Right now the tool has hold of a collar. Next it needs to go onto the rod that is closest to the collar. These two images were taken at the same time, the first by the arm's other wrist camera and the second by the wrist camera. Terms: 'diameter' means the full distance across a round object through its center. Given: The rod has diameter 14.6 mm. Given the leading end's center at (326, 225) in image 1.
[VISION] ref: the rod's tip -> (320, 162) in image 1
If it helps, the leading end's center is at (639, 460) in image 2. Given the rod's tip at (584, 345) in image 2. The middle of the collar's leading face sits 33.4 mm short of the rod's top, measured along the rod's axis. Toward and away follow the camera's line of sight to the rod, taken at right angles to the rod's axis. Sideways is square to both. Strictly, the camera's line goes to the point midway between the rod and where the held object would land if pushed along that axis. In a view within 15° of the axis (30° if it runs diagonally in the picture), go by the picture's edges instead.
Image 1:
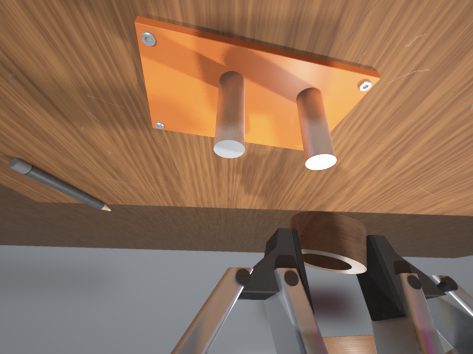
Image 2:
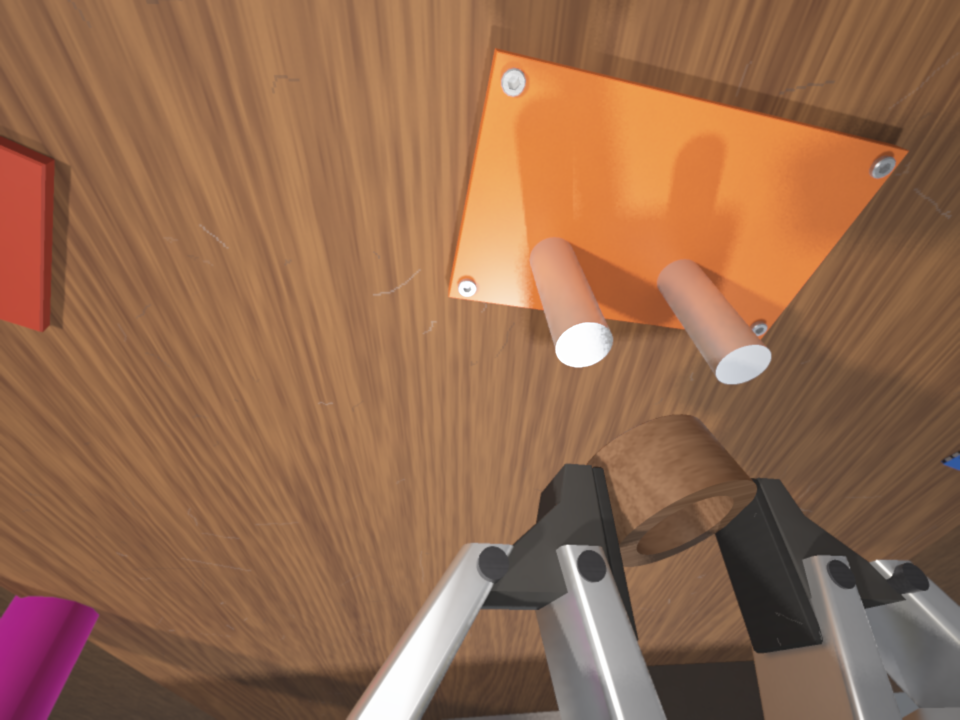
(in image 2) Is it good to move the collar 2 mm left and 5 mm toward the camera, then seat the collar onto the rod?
Not yet. Swing the collar's tail end 12.0 degrees left and 7.8 degrees toward the camera, pivoting on its leading end. Then make that move, and slide it straight on.
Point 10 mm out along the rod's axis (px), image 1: (323, 180)
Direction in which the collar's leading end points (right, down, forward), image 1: [0.27, -0.84, 0.48]
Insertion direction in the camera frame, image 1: [0.02, -0.89, 0.46]
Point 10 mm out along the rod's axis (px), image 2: (594, 372)
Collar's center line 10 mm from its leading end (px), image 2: (668, 502)
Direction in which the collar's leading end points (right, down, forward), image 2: [-0.30, -0.66, 0.69]
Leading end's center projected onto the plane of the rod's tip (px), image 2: (597, 355)
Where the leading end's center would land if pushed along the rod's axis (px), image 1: (314, 158)
